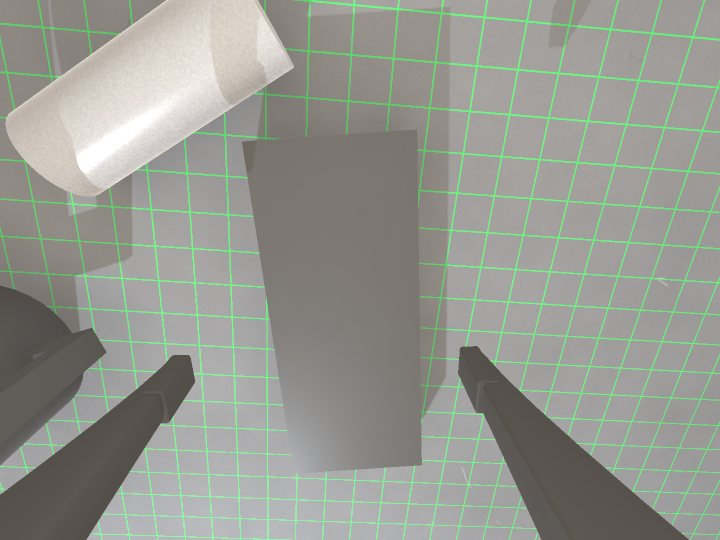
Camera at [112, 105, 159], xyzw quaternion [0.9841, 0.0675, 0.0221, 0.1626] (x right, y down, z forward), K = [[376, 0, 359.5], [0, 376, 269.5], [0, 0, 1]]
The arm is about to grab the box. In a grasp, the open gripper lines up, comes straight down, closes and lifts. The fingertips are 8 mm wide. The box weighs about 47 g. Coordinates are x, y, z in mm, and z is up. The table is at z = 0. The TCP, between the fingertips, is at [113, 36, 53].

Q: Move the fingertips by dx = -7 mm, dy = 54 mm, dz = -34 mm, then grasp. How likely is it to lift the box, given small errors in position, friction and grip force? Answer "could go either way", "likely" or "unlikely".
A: could go either way

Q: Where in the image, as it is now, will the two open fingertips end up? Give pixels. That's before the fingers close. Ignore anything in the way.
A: [211, 184] and [449, 179]

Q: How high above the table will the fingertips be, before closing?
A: 19 mm
